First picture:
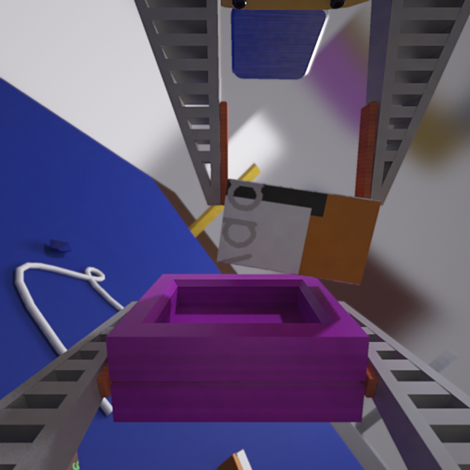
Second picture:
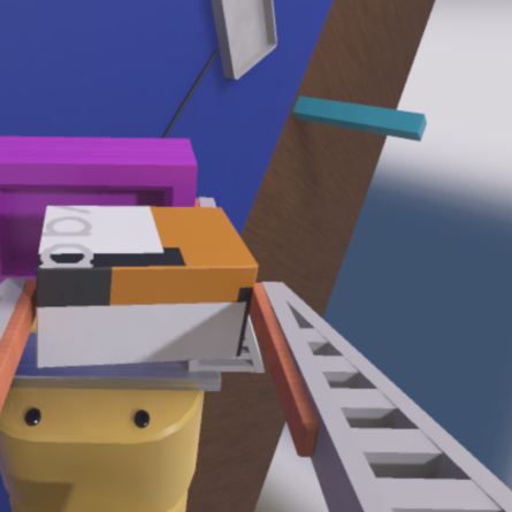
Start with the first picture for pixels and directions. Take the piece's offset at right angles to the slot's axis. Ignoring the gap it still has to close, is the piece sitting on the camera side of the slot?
No
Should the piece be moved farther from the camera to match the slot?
No
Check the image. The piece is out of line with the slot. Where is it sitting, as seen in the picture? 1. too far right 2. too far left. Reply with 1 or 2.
1
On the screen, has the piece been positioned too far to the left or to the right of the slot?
It has been positioned too far to the right.
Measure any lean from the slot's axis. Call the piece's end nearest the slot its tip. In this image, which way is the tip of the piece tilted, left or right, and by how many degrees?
Left, 8 degrees
